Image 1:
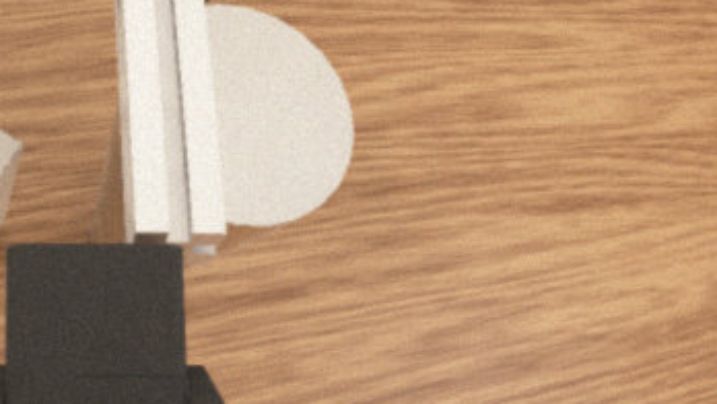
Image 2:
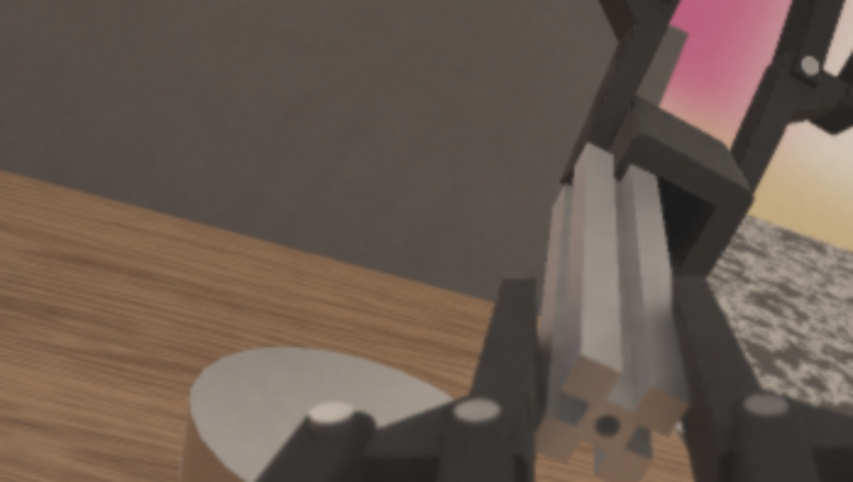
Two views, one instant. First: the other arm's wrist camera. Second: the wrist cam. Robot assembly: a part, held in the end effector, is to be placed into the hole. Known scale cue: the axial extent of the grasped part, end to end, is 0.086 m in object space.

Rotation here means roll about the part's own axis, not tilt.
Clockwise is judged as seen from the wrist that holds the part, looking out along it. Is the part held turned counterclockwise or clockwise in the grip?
clockwise
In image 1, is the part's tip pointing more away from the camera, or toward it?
toward
